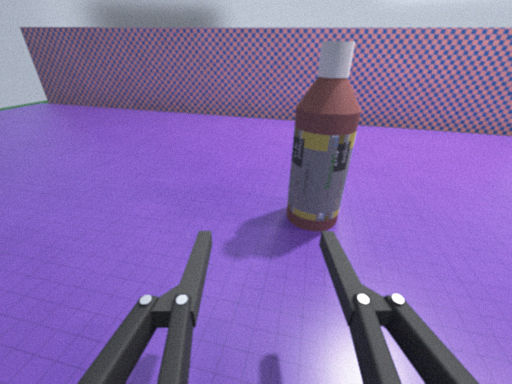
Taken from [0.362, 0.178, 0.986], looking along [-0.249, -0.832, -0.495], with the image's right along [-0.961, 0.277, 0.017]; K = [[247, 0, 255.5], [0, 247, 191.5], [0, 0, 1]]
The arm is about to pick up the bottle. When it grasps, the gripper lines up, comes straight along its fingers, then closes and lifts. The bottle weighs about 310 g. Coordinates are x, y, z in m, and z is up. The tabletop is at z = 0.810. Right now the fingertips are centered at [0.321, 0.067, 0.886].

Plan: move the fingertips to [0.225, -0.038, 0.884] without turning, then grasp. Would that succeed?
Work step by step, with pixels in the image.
Open fingertips: [289, 161] and [351, 162]
Their height above the table: 0.074 m
Way in: clear.
The fingers overlap it by 0.025 m from their tips.
Width at the pads: 0.059 m
Once gripped, the pads press on it about 15° from head-on.
Weight: about 310 g
Center of mass: [320, 158]
The pads can hold that.
Answer: Yes

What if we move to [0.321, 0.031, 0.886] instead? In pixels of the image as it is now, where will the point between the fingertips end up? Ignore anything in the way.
[251, 207]

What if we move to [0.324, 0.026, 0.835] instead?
[245, 255]

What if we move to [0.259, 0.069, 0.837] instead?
[341, 275]
